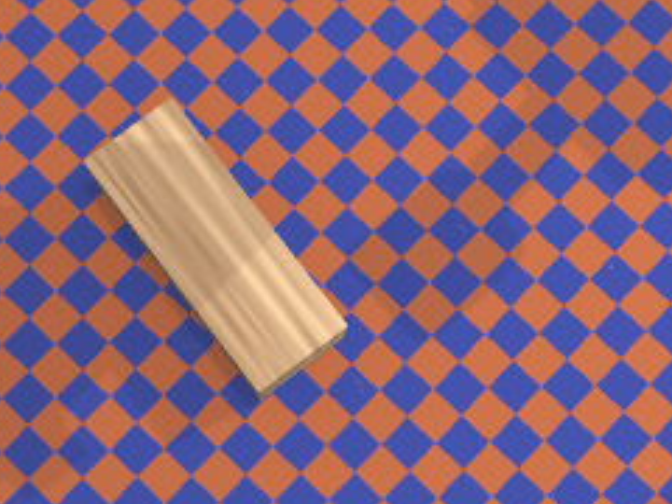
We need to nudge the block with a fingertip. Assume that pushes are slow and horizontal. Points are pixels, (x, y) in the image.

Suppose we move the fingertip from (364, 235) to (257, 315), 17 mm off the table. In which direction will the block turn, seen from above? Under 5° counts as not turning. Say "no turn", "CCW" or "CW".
CW
